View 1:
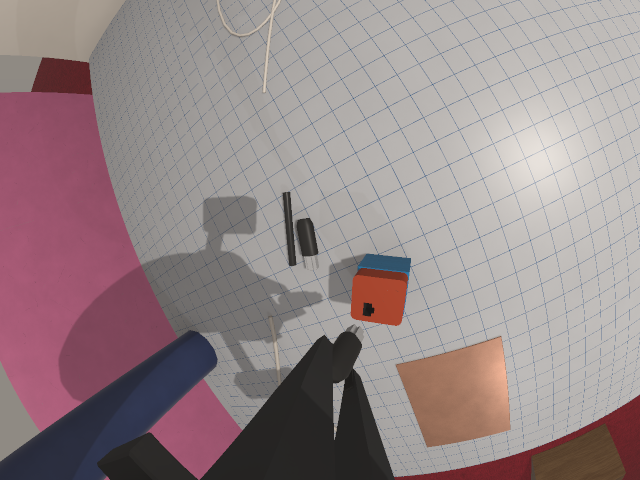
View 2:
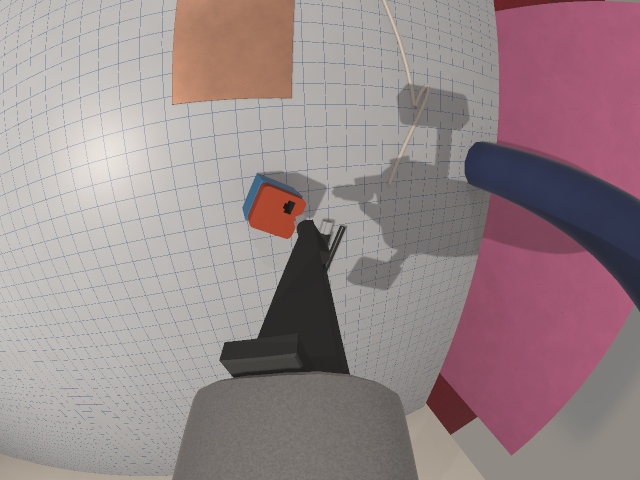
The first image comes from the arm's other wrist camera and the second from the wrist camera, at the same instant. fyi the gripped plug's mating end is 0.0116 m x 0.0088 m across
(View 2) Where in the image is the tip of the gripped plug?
x=301, y=221

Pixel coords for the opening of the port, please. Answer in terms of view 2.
x=289, y=207

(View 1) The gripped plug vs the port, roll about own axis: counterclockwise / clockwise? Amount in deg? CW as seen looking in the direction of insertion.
counterclockwise, 42°

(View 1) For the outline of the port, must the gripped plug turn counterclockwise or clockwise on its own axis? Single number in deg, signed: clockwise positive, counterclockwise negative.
+42

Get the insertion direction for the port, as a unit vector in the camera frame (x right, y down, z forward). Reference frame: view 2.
[-0.33, -0.39, 0.86]

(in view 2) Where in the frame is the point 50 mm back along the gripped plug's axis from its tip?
x=320, y=255

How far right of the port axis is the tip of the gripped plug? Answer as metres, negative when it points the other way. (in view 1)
-0.0009

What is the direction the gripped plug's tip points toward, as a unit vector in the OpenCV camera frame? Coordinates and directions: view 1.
[0.36, -0.14, 0.92]

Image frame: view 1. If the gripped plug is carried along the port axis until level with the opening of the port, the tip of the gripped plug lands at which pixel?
x=366, y=309

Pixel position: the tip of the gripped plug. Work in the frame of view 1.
x=355, y=332

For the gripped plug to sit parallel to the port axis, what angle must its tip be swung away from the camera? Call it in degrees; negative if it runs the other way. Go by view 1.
-5

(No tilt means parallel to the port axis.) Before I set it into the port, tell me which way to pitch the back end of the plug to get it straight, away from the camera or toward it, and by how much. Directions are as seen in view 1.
Away from the camera by 5°

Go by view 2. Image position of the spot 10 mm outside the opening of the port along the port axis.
x=292, y=210

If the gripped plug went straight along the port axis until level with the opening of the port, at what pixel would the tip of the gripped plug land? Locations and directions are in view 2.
x=290, y=208

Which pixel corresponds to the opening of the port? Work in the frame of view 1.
x=367, y=309

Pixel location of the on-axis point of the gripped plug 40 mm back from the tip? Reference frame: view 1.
x=338, y=363

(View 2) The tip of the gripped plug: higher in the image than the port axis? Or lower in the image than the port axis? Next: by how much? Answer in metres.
lower, 0.0008 m
